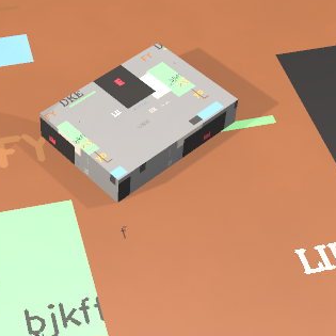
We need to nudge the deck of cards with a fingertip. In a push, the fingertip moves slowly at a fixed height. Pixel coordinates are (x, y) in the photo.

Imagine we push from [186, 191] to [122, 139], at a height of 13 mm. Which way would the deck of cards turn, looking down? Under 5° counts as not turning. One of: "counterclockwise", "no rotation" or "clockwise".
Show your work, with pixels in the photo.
In the photo, it goes mostly left.
The center of mass is at [139, 117]. Projected to the push's height, it's at [139, 111].
The push's line passes below the center of mass.
Pushing left, below the center of mass, turns it clockwise.
Answer: clockwise
